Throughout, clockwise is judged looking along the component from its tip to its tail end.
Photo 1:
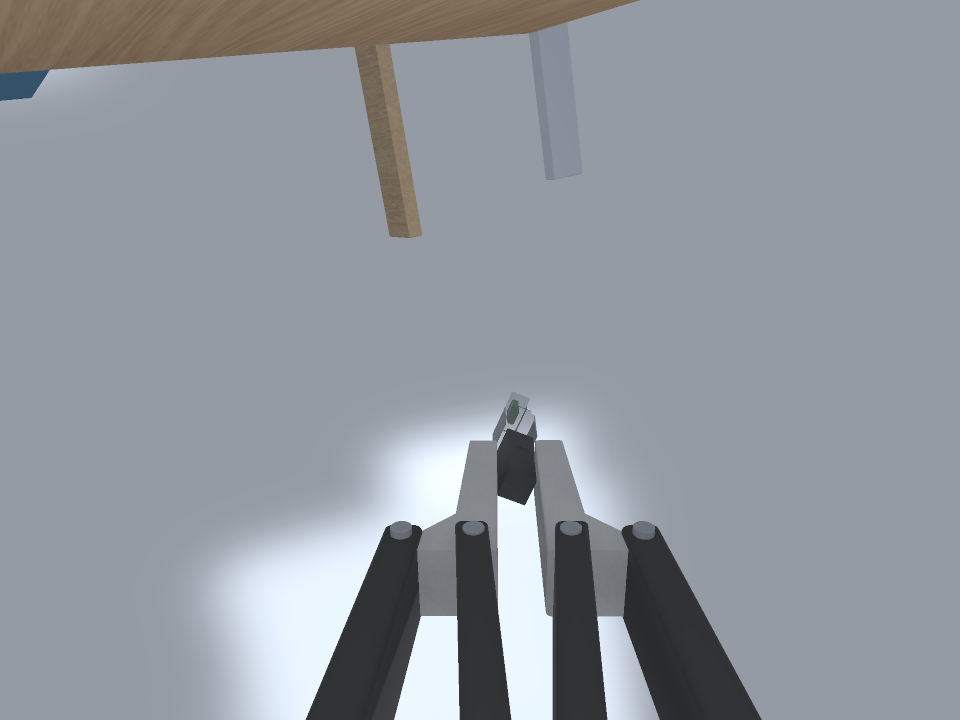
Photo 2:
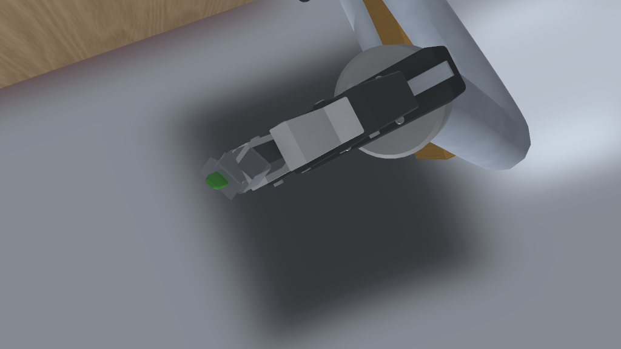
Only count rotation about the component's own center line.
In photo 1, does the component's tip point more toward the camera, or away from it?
Away
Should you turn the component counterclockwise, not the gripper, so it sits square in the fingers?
No
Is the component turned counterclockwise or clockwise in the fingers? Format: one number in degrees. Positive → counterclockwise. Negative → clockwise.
23
